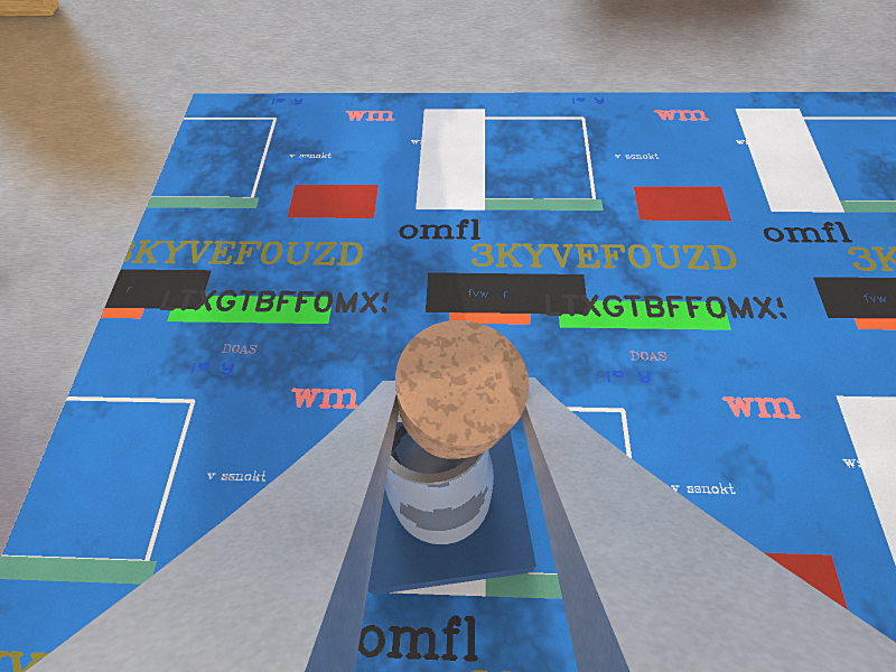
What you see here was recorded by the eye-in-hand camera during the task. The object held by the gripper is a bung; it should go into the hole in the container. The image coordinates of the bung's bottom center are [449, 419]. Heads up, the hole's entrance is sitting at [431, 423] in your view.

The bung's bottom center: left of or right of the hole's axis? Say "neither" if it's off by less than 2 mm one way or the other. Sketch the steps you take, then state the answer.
Bottom at [449, 419], hole at [431, 423]
Gap along the axis ≈ 6.7 mm
Pushed straight in, it lands at [450, 428]
Its miss has a component of 18.4 px right
Scale that way ≈ 3.91 px/mm
Offset = 18.4 / 3.91 = 4.7 mm
=> right

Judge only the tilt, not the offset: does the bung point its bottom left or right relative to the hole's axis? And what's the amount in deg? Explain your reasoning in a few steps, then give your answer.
Bottom at [449, 419]
20 mm back along its center line: [459, 390]
If it were straight, that would be at [447, 384]
The difference has a component of 11.2 px right
At about 4.72 px/mm, that's 11.2 / 4.72 = 2.4 mm
Its rear end leans asin(2.4 / 20) = 7° that way, so its bottom points left
=> 7° left

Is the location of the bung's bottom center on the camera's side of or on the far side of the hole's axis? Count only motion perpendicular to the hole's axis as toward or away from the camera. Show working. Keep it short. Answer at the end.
Bottom at [449, 419], hole at [431, 423]
Gap along the axis ≈ 6.7 mm
Pushed straight in, it lands at [450, 428]
Its miss has a component of 7.0 px towards the camera
Scale that way ≈ 3.71 px/mm
Offset = 7.0 / 3.71 = 1.9 mm
=> camera's side

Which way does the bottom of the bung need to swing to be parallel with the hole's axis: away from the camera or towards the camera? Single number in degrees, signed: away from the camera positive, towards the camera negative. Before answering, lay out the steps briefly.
Bottom at [449, 419]
20 mm back along its center line: [459, 390]
If it were straight, that would be at [447, 384]
The difference has a component of 6.8 px towards the camera
At about 4.32 px/mm, that's 6.8 / 4.32 = 1.6 mm
Its rear end leans asin(1.6 / 20) = 5° that way, so its bottom points away from the camera
=> -5
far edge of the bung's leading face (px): [445, 382]
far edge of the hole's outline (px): [426, 378]
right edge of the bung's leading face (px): [488, 416]
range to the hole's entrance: 14.1 cm
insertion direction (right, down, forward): [0.03, 0.50, 0.87]
